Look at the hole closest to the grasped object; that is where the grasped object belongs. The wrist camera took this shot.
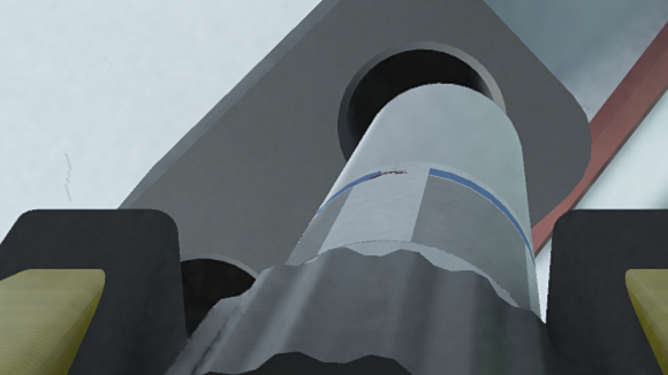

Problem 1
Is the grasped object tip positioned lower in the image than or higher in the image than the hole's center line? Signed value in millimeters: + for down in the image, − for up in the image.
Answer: 0

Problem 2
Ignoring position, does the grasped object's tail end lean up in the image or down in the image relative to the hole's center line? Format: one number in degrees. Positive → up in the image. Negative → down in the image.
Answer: 0.1

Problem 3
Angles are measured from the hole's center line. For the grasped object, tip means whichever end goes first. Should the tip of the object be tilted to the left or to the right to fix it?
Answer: The tip should be tilted to the left.

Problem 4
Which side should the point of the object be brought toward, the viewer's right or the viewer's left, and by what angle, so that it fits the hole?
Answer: The viewer's left, 7.3°
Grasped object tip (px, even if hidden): (442, 161)
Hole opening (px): (422, 125)
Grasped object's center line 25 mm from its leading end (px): (427, 227)
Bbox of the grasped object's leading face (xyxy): [371, 90, 514, 229]
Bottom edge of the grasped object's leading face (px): (441, 229)
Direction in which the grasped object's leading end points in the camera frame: [0.12, -0.20, 0.97]
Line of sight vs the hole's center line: 11.9 degrees
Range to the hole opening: 13.0 cm

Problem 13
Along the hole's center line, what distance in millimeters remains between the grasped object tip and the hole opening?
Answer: Unclear when looking along the axis: about 9 to 23 mm. A side view would help.
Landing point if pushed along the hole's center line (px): (431, 128)
